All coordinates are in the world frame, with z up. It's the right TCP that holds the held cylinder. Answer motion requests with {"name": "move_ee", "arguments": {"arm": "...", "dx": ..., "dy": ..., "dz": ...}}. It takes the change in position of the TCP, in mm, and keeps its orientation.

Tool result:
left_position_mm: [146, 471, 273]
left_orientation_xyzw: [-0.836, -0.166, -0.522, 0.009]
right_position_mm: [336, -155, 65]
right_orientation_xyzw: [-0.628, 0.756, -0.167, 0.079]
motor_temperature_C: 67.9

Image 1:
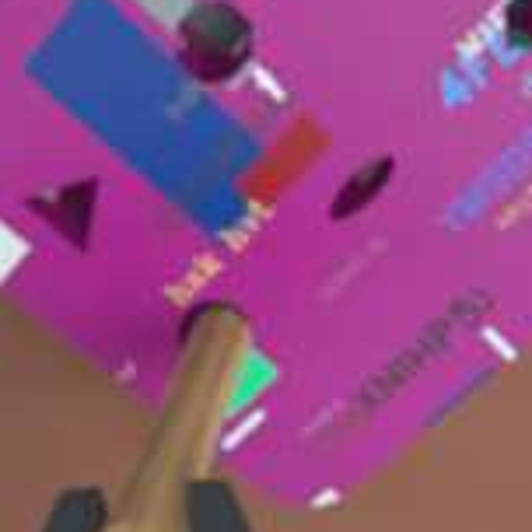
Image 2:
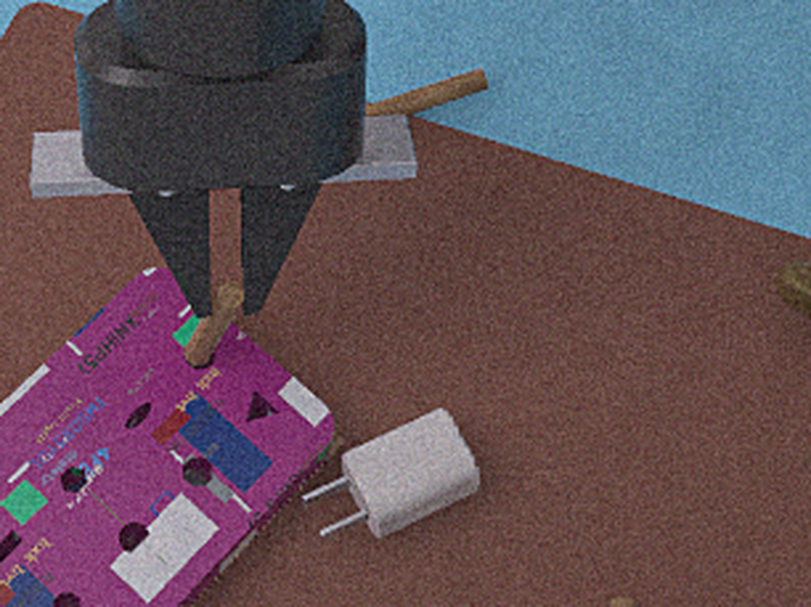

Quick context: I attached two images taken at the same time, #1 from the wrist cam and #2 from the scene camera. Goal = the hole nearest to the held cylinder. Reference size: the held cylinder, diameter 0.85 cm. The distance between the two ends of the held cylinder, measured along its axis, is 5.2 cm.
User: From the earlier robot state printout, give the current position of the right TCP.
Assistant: [336, -155, 65]
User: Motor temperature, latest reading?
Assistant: 67.9 C
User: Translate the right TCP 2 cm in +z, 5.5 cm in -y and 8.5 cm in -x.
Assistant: {"name": "move_ee", "arguments": {"arm": "right", "dx": -85, "dy": -55, "dz": 20}}
